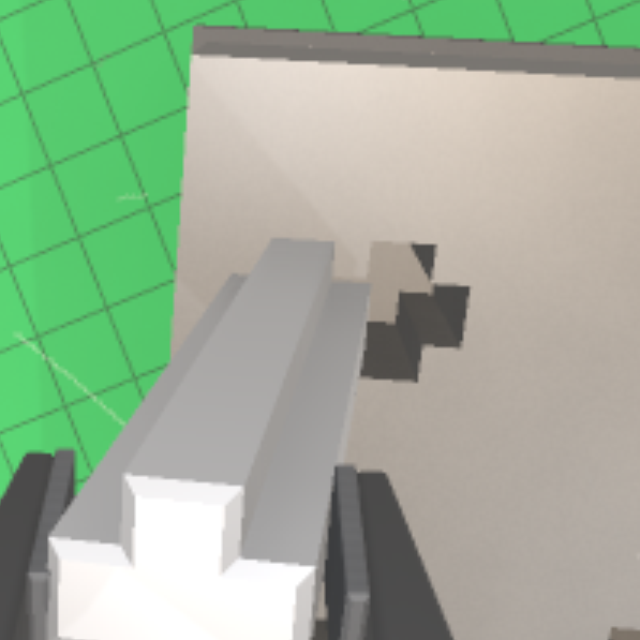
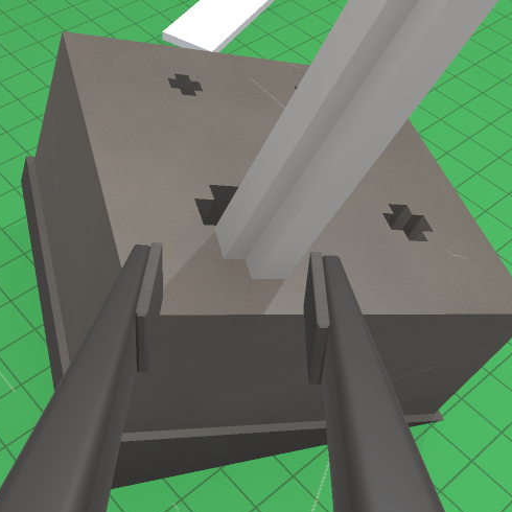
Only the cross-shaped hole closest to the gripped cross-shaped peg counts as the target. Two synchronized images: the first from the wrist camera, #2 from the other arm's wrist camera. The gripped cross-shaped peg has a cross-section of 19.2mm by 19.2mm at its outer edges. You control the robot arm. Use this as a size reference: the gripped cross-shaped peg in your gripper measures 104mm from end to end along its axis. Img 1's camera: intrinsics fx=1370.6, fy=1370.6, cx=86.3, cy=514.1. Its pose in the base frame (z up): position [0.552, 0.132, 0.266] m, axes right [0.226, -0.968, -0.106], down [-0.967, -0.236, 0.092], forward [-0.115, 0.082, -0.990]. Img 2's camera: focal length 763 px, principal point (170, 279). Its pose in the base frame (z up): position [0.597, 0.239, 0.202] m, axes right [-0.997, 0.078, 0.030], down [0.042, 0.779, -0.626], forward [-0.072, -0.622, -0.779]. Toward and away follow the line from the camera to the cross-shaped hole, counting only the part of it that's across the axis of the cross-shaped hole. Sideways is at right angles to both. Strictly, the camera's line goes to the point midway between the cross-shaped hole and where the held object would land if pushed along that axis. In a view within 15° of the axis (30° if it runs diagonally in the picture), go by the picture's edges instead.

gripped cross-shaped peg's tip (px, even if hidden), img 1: (298, 307)
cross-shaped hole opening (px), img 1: (394, 312)
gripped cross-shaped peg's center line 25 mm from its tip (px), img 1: (281, 349)
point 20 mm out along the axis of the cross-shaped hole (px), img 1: (408, 347)
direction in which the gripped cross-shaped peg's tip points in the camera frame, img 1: [0.23, -0.35, 0.91]
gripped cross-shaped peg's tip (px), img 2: (254, 247)
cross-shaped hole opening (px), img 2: (235, 213)
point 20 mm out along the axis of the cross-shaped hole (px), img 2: (267, 150)
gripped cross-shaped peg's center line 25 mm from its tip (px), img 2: (303, 174)
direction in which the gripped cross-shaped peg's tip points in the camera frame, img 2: [-0.32, 0.56, 0.76]
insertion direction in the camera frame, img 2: [-0.29, 0.65, 0.71]
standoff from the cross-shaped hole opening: 2.5 mm
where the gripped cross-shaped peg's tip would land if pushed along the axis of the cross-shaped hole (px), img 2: (250, 254)
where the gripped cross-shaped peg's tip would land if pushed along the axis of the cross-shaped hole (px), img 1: (298, 303)
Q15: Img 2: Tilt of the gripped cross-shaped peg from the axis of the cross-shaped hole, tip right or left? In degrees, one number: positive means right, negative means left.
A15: -4
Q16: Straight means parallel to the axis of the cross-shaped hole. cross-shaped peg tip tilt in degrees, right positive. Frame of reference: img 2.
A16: -4
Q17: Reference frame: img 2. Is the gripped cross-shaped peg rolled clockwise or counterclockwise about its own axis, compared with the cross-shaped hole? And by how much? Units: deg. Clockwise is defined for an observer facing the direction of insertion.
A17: 1 degree counterclockwise
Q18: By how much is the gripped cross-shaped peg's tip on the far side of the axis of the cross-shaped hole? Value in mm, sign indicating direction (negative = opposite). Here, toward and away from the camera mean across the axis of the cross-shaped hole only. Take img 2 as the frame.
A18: -11.1
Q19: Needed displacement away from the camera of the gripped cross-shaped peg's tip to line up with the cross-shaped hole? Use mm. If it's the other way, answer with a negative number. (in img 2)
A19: +11.1
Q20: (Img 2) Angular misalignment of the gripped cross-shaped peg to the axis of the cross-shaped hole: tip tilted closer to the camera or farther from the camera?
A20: farther
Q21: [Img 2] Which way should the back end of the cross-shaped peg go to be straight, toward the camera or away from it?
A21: Away from the camera, by 5°.
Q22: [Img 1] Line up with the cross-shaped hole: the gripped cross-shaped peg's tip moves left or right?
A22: right
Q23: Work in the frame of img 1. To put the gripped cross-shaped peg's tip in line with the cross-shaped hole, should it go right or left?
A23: right
